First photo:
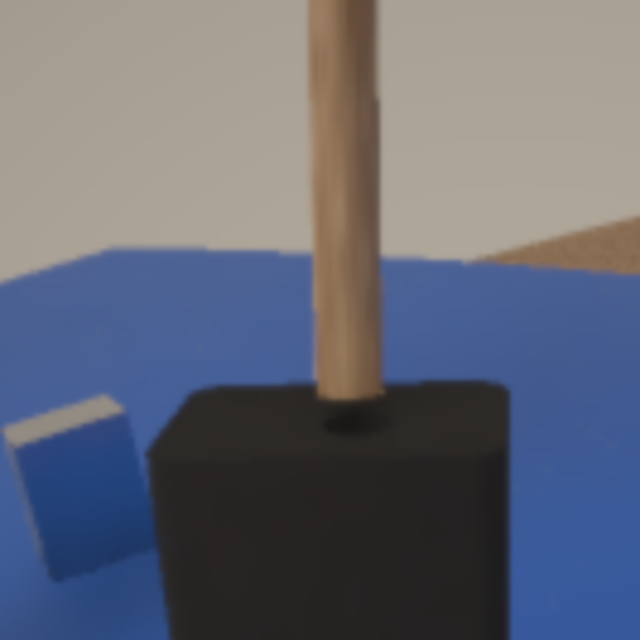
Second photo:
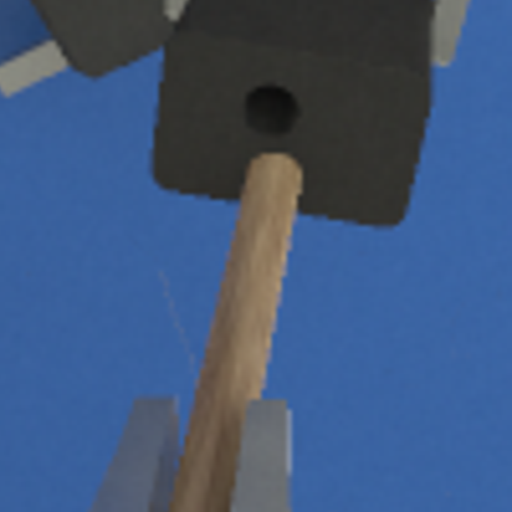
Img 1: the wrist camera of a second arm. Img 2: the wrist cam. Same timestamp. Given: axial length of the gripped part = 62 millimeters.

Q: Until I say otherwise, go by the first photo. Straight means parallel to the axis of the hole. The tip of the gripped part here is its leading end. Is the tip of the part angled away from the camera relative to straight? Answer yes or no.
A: no
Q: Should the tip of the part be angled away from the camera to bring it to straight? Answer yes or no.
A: yes
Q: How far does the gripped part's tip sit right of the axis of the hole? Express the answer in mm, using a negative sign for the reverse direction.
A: -0.6
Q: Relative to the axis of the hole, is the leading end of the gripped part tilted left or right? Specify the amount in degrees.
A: left, 1°
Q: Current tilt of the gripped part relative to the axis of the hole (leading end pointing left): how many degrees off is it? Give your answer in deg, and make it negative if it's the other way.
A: 1
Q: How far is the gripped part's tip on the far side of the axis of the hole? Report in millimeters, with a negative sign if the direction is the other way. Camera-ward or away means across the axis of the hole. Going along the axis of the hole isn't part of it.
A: 7.4
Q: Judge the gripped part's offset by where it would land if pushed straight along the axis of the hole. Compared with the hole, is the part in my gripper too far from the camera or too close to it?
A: It's too far from the camera.
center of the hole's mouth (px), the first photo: (358, 423)
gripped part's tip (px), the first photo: (350, 392)
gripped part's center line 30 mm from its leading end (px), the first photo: (343, 40)
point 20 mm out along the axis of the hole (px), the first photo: (348, 175)
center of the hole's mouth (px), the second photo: (270, 111)
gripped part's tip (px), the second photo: (274, 175)
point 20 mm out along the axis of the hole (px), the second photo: (248, 199)
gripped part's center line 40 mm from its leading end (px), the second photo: (221, 430)
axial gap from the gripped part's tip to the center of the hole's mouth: 0.4 mm
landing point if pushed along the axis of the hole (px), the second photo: (275, 173)
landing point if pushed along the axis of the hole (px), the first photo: (350, 396)
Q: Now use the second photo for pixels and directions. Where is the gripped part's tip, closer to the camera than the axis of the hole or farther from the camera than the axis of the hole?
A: farther
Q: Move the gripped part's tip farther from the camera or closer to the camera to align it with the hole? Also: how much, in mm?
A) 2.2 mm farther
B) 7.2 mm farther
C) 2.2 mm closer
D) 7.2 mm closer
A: D
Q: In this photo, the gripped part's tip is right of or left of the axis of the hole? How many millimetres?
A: right, 2.0 mm
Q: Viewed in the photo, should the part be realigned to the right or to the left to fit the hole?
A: Left
